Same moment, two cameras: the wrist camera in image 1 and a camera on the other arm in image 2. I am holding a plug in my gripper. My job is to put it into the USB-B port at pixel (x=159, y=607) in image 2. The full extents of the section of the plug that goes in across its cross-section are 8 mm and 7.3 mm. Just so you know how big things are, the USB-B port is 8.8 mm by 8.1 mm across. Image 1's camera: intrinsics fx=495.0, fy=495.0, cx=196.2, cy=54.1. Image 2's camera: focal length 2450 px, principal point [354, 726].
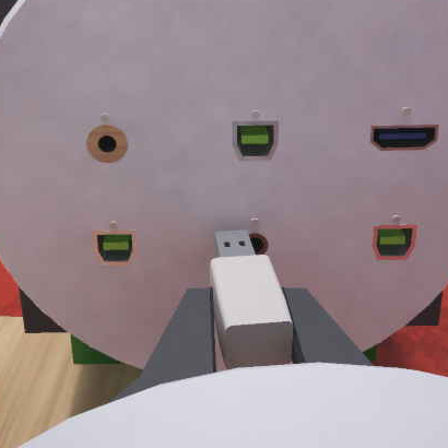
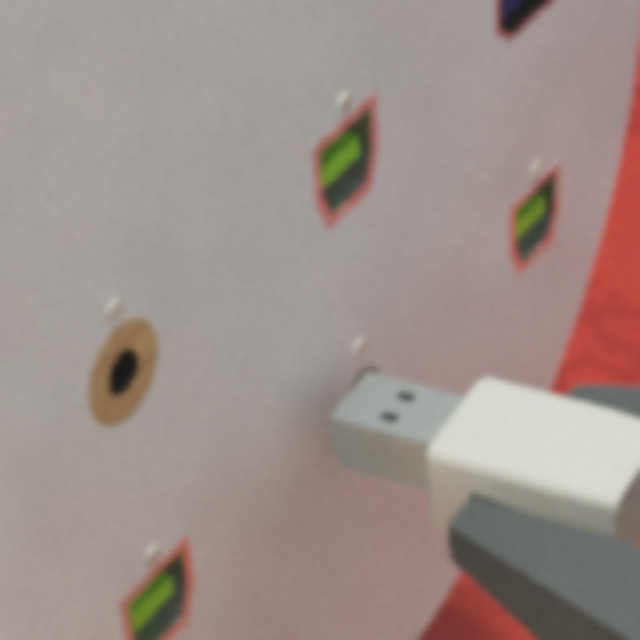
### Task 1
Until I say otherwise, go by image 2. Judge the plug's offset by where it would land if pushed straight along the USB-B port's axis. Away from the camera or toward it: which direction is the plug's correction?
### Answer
Toward the camera.
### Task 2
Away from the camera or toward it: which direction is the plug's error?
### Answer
Away from the camera.
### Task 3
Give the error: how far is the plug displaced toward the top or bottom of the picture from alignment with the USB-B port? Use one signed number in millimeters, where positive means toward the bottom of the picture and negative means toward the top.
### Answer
-24.0 mm
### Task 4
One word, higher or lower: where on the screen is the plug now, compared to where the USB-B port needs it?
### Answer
higher
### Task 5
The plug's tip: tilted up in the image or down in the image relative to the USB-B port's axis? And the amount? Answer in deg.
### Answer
Down, 6°
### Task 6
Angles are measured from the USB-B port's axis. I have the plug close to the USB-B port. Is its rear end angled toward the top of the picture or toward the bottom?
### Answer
Top
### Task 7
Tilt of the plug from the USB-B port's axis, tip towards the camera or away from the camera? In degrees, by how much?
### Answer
Towards, 2°
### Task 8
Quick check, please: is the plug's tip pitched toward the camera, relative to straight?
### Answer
Yes
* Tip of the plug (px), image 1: [230, 243]
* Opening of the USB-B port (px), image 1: [115, 248]
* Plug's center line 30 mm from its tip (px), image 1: [256, 338]
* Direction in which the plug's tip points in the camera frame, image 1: [-0.10, -0.23, 0.97]
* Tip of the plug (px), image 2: [349, 422]
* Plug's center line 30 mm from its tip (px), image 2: [623, 497]
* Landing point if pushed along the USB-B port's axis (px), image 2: [326, 412]
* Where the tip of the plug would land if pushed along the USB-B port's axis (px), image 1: [229, 236]
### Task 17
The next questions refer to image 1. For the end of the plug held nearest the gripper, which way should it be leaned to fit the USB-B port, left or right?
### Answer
left
